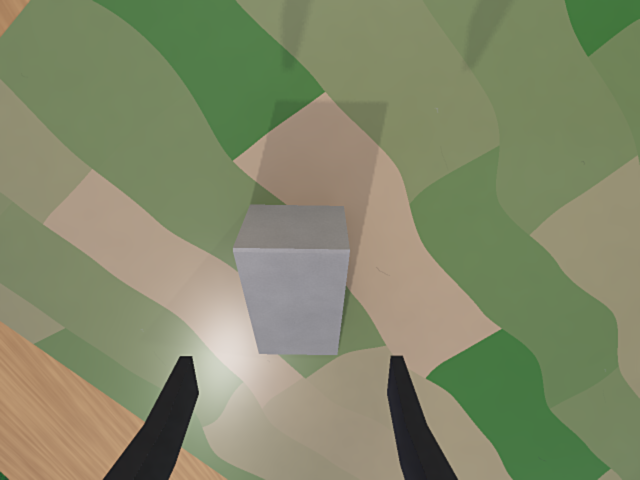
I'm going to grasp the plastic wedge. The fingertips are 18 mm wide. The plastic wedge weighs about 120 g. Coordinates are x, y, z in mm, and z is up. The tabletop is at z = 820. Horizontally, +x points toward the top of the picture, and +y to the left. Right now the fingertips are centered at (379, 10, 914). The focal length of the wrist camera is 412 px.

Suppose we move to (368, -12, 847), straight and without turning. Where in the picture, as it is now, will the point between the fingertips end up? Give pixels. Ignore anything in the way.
(342, 294)

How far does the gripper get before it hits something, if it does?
About 62 mm

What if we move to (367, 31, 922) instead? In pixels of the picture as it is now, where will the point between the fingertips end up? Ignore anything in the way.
(231, 418)

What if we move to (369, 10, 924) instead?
(291, 418)

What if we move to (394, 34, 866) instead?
(243, 269)

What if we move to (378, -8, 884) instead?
(337, 324)
